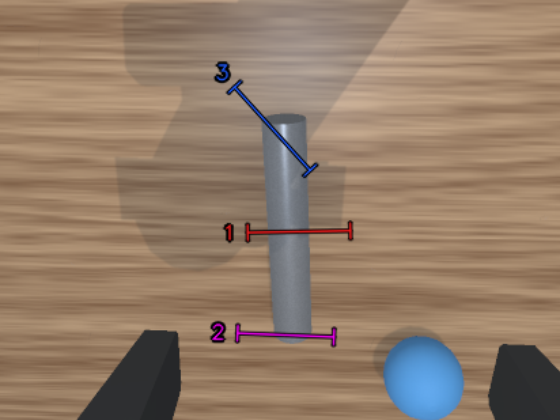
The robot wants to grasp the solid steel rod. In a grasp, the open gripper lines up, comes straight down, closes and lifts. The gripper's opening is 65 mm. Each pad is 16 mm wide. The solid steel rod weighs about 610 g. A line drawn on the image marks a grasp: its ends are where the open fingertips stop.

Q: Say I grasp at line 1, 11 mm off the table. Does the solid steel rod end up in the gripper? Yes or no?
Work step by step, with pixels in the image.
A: Open fingertips: [247, 232] and [350, 230]
Way in: clear.
The fingers overlap it by 15 mm from their tips.
Width at the pads: 25 mm
Once gripped, the pads press on it head-on.
Weight: about 610 g
Center of mass: [288, 233], 0 mm horizontally from the middle of where it's gripped
The pads can hold that.
Answer: Yes
